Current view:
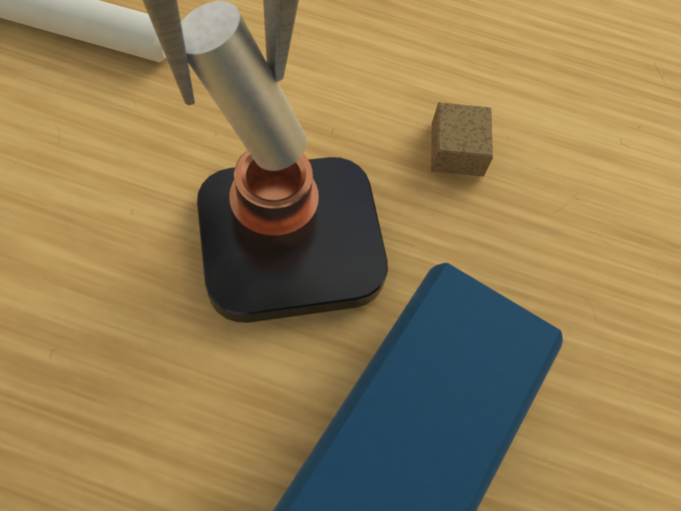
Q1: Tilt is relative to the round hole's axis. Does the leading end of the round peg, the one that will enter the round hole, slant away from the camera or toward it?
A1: toward

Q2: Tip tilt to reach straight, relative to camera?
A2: 5° away from the camera.

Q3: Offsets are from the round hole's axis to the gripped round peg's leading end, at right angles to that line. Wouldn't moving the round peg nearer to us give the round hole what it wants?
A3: Yes

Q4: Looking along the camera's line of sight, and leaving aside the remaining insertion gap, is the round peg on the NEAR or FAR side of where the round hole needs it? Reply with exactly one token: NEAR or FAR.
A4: FAR

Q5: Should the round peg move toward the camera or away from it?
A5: toward

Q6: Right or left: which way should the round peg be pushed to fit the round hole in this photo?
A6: It should be pushed to the left.

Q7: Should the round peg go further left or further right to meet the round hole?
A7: left

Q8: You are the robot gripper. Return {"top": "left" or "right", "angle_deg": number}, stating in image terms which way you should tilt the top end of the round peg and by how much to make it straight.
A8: {"top": "right", "angle_deg": 21}
